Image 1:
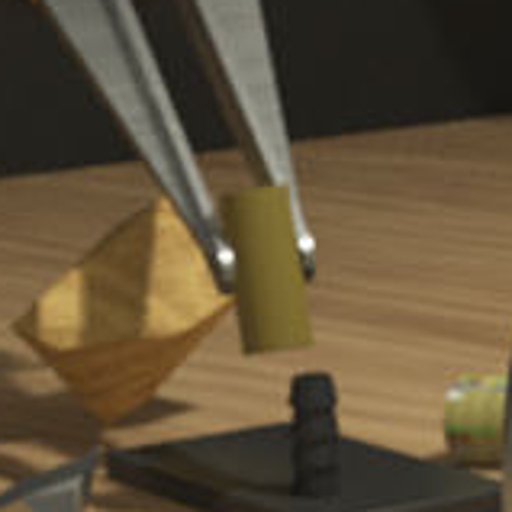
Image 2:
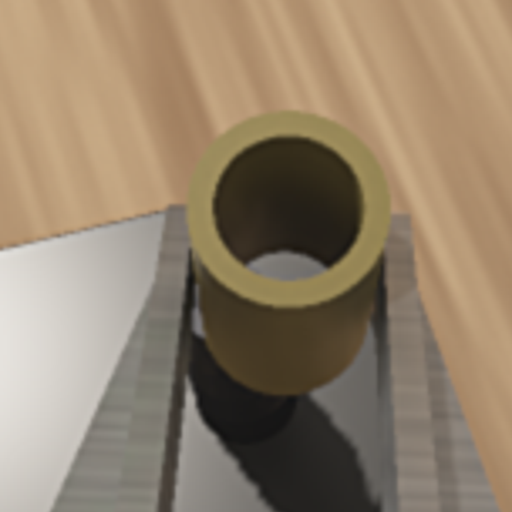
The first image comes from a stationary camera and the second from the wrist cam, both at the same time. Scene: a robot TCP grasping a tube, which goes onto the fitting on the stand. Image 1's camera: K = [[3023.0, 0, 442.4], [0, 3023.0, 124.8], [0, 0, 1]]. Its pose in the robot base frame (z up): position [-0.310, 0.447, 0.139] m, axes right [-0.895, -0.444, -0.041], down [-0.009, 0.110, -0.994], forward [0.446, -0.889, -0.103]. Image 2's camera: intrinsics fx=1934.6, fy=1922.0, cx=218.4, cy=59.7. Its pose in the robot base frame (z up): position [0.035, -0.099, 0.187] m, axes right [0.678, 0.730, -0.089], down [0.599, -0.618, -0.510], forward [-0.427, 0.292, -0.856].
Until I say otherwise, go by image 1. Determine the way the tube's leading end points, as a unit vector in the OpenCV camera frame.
[0.16, 0.99, -0.04]
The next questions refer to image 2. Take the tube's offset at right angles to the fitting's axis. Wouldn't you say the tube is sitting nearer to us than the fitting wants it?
Yes
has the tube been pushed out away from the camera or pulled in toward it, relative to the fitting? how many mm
pulled in toward the camera, 4.4 mm
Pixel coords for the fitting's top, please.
[225, 300]
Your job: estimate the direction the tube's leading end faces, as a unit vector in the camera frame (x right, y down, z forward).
[0.02, 0.36, 0.93]
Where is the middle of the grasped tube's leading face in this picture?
[284, 313]
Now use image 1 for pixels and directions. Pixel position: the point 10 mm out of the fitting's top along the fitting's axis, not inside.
[309, 325]
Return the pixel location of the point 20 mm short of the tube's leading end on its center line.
[262, 249]
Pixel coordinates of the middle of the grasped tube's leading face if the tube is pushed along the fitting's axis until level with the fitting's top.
[279, 375]
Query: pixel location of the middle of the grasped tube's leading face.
[278, 350]
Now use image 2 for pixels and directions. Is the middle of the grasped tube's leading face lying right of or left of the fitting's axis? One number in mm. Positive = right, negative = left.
4.8
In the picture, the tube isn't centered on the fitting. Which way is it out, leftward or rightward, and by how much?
Rightward, 4.8 mm
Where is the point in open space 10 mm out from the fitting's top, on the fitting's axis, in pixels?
[215, 252]
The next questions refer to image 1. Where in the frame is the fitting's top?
[311, 375]
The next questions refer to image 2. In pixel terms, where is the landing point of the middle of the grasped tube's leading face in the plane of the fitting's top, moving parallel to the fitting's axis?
[288, 336]
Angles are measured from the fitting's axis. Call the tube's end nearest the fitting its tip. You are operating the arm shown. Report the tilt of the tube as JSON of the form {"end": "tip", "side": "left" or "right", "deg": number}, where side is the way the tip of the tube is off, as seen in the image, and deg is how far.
{"end": "tip", "side": "left", "deg": 2.1}
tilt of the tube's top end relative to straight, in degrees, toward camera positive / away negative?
+10.4°
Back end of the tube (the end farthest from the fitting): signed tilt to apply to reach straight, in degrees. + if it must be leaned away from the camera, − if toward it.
10.4°
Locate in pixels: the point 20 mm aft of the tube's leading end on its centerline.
[287, 251]
